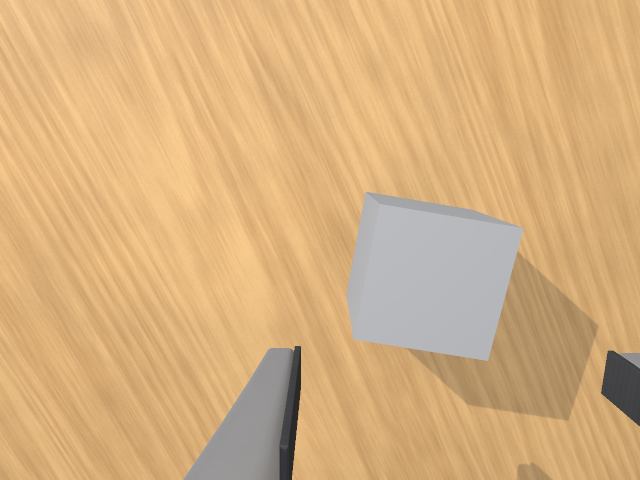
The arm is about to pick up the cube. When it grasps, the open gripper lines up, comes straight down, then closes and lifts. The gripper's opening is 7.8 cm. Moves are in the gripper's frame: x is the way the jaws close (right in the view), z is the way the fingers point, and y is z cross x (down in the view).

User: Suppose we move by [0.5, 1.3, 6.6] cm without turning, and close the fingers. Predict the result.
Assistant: It's held firmly, and lifts cleanly.

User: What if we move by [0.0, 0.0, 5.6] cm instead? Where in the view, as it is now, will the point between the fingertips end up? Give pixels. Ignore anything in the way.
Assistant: [408, 297]

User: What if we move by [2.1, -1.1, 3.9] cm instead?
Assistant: [481, 282]
